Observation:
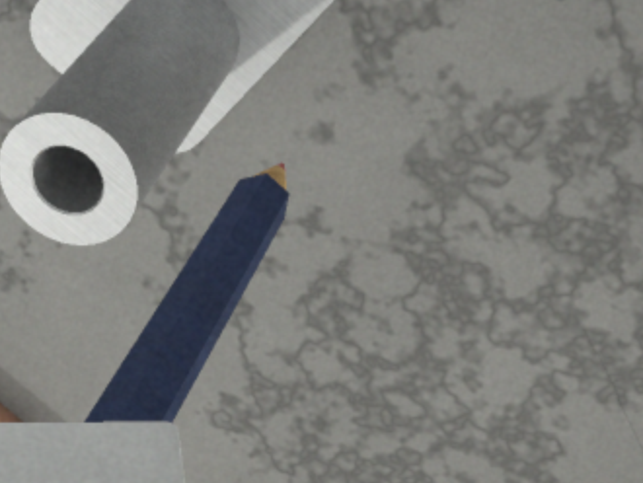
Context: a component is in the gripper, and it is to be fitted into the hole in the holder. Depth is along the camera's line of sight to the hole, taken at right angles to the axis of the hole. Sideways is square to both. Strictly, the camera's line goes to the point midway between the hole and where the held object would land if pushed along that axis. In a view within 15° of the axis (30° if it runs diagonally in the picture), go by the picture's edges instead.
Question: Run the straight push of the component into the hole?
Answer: Not yet. Shift the component 25.7 mm to the left and 28.7 mm away from the viewer. Then slide it straight in.
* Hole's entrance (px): (66, 180)
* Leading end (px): (281, 165)
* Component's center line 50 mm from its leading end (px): (172, 349)
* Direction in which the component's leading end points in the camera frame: [0.35, -0.47, 0.82]
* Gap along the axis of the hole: 7.6 mm
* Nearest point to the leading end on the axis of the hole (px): (49, 203)
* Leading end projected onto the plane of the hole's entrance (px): (294, 142)
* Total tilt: 2°
